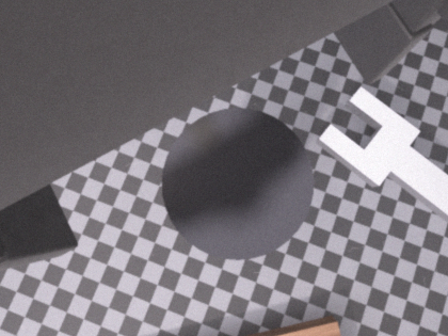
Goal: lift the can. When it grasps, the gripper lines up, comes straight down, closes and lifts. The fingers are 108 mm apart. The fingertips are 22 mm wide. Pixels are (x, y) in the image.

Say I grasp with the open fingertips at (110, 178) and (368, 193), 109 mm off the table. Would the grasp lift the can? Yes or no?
Yes
